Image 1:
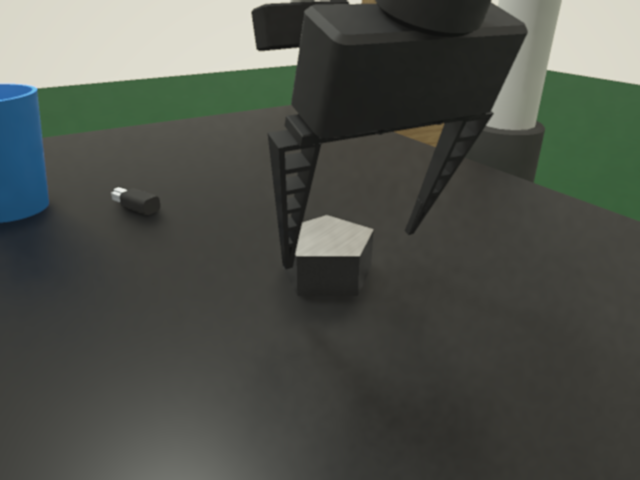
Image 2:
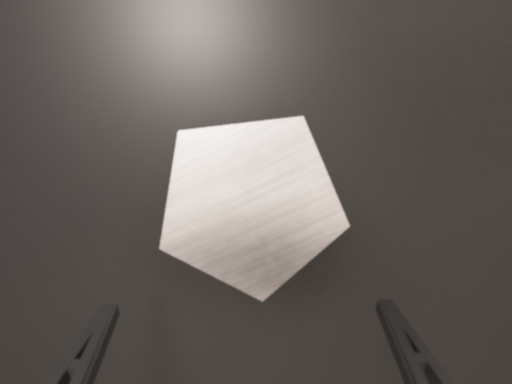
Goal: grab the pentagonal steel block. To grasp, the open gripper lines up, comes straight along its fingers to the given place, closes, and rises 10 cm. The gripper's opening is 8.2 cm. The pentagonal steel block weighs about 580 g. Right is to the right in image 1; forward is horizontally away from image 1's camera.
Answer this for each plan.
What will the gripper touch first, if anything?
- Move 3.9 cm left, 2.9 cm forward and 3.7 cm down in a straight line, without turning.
The pentagonal steel block
